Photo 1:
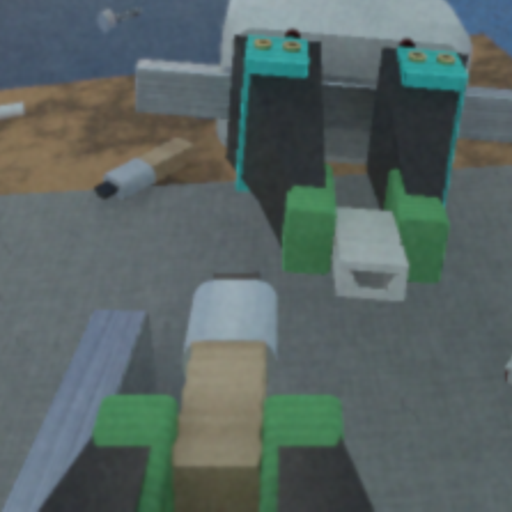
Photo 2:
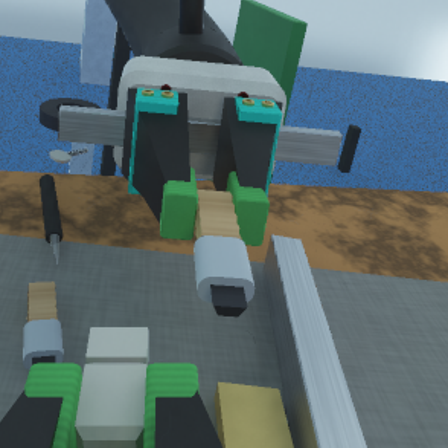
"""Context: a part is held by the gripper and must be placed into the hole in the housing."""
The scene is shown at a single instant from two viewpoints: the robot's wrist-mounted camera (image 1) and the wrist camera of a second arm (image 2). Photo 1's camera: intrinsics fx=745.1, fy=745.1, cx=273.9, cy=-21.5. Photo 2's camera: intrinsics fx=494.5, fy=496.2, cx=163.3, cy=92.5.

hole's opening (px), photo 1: (372, 281)
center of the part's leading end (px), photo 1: (237, 280)
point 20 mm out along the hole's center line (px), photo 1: (386, 348)
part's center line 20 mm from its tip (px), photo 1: (230, 353)
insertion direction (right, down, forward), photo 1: [0.01, -0.17, 0.99]
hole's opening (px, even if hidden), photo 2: (119, 338)
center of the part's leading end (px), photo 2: (229, 311)
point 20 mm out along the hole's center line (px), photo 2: (125, 275)
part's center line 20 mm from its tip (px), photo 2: (220, 254)
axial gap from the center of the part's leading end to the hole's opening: 6.3 mm
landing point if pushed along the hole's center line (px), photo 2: (232, 333)
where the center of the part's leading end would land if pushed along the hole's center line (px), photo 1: (239, 262)
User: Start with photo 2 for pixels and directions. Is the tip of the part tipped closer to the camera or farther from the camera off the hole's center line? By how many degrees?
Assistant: 1 degree closer
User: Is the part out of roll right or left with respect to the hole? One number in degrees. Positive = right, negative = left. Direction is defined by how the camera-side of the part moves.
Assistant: +6
